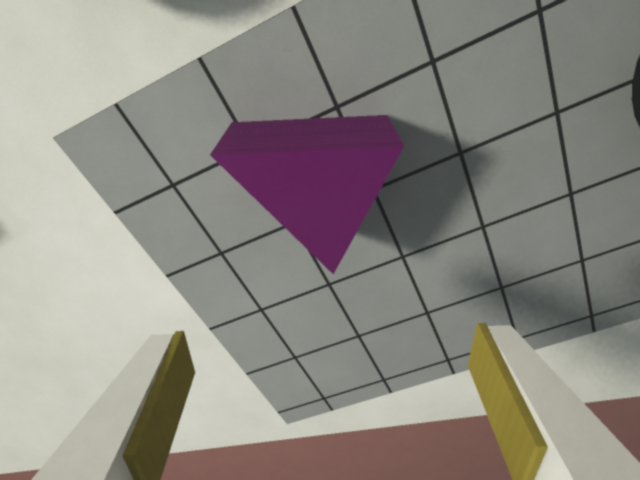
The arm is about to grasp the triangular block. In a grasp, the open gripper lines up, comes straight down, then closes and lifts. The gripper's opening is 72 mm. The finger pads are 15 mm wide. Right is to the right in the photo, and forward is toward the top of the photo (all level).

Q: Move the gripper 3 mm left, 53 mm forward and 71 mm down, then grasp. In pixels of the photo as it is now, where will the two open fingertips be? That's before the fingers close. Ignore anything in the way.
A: [212, 83] and [425, 75]

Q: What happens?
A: The fingers miss it, and close on air.

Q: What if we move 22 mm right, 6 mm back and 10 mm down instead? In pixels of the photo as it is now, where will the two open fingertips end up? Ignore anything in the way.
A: [280, 341] and [534, 334]

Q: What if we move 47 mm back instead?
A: [214, 457] and [442, 452]

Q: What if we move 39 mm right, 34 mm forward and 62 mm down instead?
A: [336, 144] and [548, 137]

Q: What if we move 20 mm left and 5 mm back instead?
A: [116, 365] and [389, 358]
